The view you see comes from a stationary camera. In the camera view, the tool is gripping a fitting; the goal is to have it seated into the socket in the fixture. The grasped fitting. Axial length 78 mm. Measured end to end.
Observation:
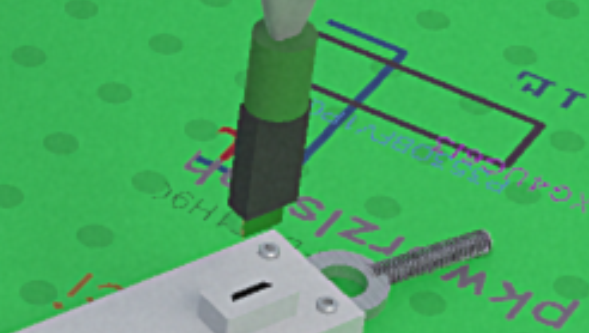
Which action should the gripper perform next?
It's lined up and straight, so guide it straight in.
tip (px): (259, 228)
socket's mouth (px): (250, 290)
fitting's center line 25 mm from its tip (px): (273, 124)
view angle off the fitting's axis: 51°
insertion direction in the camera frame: [-0.06, 0.71, 0.71]
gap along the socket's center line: 15.9 mm
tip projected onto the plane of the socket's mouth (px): (250, 290)
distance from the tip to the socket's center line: 0.1 mm
